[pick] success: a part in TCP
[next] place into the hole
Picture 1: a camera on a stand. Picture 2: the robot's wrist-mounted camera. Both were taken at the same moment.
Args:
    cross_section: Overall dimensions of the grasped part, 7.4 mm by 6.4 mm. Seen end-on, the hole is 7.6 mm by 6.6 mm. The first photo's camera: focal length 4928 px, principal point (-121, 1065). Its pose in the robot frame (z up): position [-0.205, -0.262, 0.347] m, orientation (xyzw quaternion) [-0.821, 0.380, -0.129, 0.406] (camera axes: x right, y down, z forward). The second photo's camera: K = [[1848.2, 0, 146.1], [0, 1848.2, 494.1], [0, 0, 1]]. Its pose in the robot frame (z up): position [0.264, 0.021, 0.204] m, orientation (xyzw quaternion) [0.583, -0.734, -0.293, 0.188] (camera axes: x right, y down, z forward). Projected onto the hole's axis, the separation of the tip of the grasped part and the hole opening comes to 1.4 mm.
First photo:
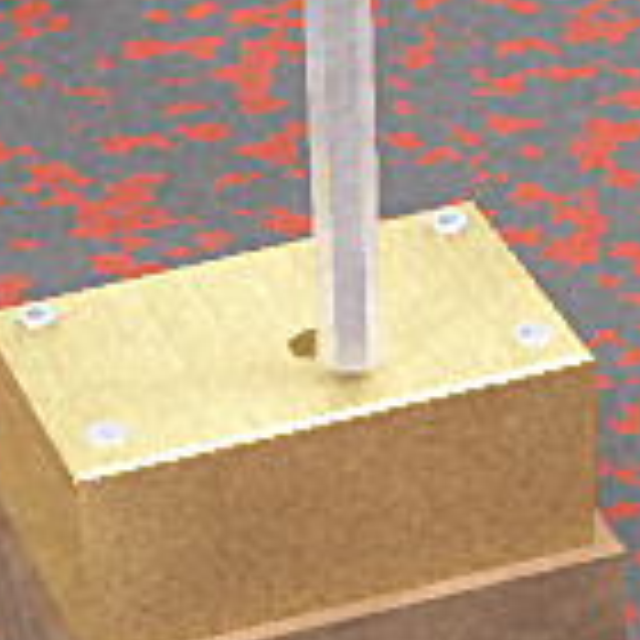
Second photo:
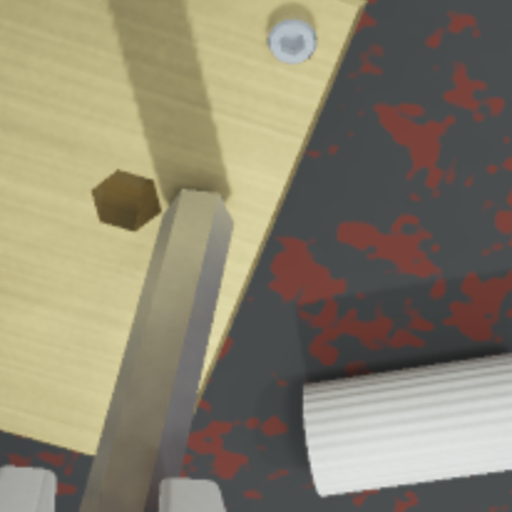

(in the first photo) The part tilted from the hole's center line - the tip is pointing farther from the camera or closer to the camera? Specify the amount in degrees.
closer, 6°

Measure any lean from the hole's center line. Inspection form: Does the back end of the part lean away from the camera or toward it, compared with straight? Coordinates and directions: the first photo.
The back end leans 6° away from the camera.

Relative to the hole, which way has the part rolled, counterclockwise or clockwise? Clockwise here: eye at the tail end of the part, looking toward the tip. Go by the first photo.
counterclockwise

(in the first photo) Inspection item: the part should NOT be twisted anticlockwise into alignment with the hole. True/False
True

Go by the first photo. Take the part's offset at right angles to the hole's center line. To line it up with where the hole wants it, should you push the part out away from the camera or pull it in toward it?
Push out

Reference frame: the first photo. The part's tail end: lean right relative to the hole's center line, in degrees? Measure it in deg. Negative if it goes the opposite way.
0
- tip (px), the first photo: (350, 362)
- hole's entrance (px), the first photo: (317, 344)
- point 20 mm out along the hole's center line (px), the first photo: (310, 193)
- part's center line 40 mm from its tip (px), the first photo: (338, 34)
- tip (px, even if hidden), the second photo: (199, 217)
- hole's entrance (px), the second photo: (126, 201)
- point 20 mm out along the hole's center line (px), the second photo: (110, 314)
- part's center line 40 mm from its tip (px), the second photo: (142, 443)
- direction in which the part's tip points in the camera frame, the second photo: [0.14, -0.60, 0.79]
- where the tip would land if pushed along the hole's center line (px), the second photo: (199, 209)
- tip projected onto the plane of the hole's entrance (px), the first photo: (351, 372)

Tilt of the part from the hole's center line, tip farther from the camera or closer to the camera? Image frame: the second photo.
farther
